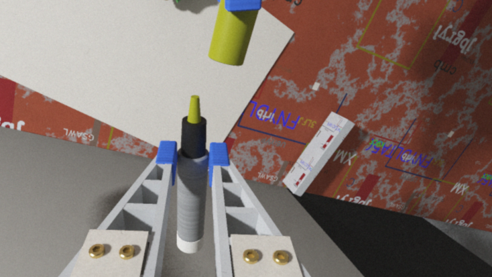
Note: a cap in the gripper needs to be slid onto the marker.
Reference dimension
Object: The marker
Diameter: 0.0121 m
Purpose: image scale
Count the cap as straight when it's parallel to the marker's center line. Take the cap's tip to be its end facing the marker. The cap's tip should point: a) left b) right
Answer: b
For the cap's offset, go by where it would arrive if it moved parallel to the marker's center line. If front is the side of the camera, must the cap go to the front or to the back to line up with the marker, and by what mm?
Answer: To the front, 16 mm.
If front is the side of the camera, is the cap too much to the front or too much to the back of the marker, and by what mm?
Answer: Too much to the back, 16 mm.
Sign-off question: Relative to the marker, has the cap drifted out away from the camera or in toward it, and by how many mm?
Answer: Out away from the camera, 16 mm
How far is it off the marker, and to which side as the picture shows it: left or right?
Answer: 12 mm to the right
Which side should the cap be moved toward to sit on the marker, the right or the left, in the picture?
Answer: left
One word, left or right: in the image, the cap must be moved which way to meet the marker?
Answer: left
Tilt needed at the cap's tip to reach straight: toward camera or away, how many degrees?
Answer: Away, 3°
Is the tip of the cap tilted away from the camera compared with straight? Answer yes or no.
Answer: no
